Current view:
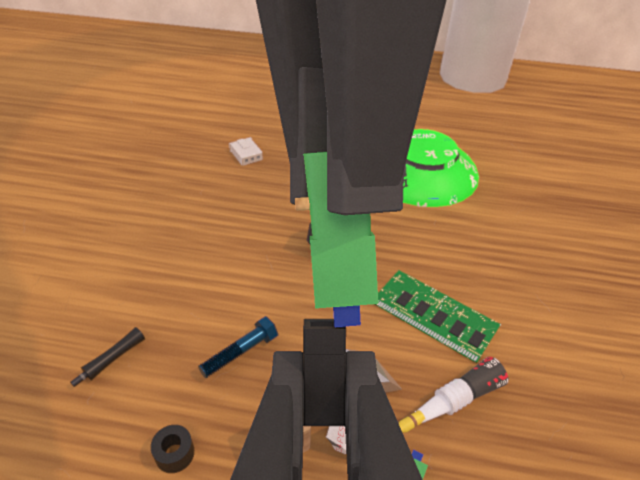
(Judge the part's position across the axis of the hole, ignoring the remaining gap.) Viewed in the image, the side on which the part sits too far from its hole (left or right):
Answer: Right

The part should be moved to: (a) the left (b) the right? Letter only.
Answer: a

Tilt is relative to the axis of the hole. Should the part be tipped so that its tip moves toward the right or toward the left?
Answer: Its tip should move toward the left.

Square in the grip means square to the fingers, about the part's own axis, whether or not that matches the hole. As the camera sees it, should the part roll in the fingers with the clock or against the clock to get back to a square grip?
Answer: against the clock

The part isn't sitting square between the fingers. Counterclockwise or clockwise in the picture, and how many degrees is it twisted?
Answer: Clockwise, 28°
